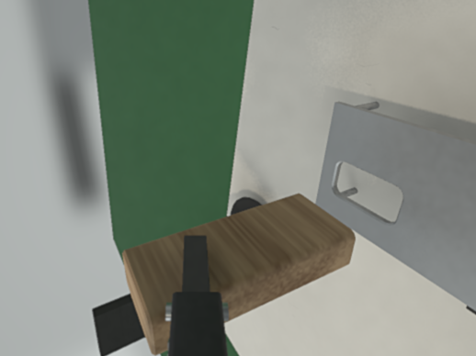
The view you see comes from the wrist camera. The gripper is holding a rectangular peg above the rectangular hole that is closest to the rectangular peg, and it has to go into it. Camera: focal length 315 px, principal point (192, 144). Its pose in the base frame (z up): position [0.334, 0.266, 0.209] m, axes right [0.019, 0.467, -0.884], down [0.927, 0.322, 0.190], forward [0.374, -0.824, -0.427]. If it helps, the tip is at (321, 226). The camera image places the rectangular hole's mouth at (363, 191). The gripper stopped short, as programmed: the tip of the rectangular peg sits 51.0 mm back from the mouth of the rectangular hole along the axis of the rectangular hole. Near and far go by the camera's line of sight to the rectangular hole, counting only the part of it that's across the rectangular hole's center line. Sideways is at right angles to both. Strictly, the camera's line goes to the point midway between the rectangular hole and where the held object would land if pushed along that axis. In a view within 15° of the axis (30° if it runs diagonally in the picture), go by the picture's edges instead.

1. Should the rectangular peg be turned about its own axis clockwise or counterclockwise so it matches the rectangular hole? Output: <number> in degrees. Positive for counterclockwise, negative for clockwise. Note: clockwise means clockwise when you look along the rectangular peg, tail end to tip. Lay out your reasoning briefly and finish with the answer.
Across its tip, its midline runs from (296, 206) to (352, 249)
Matched to the rectangular hole, that would run from (296, 206) to (352, 249)
So it's rolled about 0°
=> 0
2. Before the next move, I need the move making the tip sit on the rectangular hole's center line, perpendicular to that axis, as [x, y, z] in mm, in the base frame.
[0.4, -12.4, 0.0]
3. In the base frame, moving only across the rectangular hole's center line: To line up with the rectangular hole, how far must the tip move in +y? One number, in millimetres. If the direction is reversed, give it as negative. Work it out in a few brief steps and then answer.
Move down in the image ≈ -8.8 mm, along [0.69, 0.73, 0.00]
Move away from the camera ≈ 8.8 mm, along [0.73, -0.69, 0.00]
y: -8.8 × 0.73 + 8.8 × -0.69 = -12.5 mm
=> -12.5
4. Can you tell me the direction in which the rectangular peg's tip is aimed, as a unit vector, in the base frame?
[-0.03, 0.05, -1.00]
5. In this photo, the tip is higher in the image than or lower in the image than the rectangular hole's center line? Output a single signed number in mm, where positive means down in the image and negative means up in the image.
8.8
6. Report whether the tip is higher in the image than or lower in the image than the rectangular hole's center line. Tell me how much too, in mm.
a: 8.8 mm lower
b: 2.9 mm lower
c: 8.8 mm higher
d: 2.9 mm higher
a
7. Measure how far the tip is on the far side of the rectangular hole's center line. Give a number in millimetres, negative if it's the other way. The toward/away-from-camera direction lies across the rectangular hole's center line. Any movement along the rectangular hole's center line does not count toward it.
-8.8
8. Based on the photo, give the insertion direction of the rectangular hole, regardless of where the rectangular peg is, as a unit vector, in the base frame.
[0.00, 0.00, -1.00]
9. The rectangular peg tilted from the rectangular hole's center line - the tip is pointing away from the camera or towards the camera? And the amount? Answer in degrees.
Towards, 3°
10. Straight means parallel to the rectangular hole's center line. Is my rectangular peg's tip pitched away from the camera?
No.
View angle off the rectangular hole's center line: 40°
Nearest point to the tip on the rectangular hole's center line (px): (303, 214)
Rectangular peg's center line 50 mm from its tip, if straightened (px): (243, 259)
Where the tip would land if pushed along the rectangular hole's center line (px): (383, 200)
